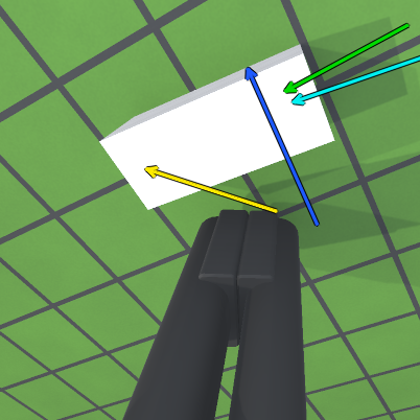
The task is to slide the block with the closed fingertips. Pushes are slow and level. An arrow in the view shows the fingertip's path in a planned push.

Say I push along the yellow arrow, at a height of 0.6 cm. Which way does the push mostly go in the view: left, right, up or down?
left

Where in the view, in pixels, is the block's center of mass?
[223, 127]

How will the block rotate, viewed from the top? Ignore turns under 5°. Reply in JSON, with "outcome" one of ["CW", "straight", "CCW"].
{"outcome": "CW"}
